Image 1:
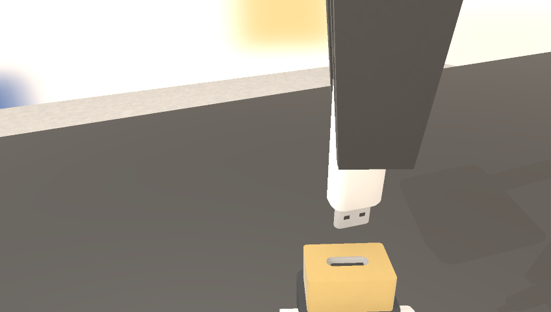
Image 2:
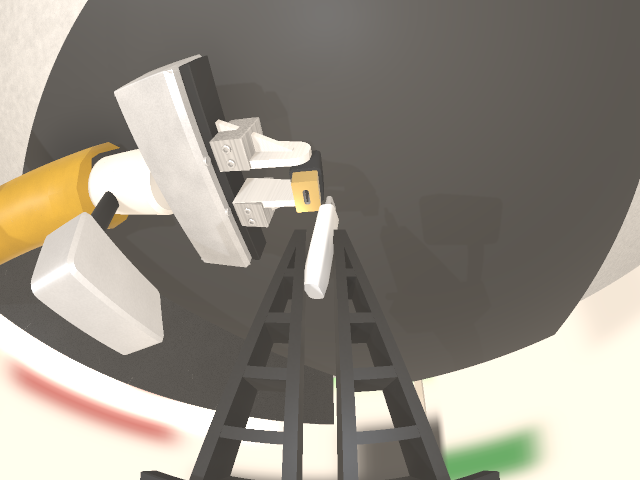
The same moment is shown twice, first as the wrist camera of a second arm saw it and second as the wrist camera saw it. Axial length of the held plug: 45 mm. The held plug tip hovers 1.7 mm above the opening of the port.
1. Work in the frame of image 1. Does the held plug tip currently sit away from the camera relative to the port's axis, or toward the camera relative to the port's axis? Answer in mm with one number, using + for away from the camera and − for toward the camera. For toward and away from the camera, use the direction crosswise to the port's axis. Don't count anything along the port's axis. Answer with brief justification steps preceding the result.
Image 1: tip at (351, 223), port at (347, 261)
Image 2: tip at (331, 202), port at (306, 197)
Let g be the gap along the axis, d the offset away from image 1's camera, and s the offset to the right in image 1
s ≈ 0.2 mm
In image 1 it looks 8.4 mm out along the axis: 0.77 g + 0.64 d = 8.4
In image 2 it looks 11.1 mm across the axis (right is positive): 1.0 d - 0.05 s = 11.1
Solving: g = 1.7 mm, d = 11.1 mm
Answer: 11.1
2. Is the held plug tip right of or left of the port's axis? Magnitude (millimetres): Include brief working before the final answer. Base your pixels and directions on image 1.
Tip at (351, 223), port at (347, 261)
Gap along the axis ≈ 1.7 mm
Pushed straight in, it lands at (350, 229)
Its miss has a component of 1.1 px right
Scale that way ≈ 4.71 px/mm
Offset = 1.1 / 4.71 = 0.2 mm
Answer: 0.2 mm right
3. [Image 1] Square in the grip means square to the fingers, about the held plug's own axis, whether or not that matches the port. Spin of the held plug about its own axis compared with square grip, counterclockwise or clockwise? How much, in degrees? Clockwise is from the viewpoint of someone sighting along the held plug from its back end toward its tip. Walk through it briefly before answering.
Across its tip, its midline runs from (334, 226) to (367, 219)
Square in the fingers, that would run from (333, 222) to (369, 223)
So it's rolled about 18° counterclockwise
Answer: 18° counterclockwise
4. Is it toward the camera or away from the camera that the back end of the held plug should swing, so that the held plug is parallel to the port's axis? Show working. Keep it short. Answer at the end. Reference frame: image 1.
If it were straight, the held plug would be seen about 56° from end-on
It's seen about 47° from end-on
Its back end leans 56 - 47 = 9° toward the camera, so its tip points away from the camera
Answer: Away
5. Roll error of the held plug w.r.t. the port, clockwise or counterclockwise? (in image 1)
Counterclockwise
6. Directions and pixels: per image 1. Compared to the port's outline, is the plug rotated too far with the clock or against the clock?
against
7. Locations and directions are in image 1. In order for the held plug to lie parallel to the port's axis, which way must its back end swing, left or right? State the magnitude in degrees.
2° left
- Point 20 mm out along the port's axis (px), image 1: (353, 173)
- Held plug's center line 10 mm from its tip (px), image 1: (354, 188)
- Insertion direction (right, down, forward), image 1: [0.03, 0.91, 0.41]
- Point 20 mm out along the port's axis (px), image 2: (304, 229)
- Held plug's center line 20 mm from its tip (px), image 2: (324, 235)
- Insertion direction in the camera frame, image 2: [0.00, -0.75, 0.66]
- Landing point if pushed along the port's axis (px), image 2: (331, 200)
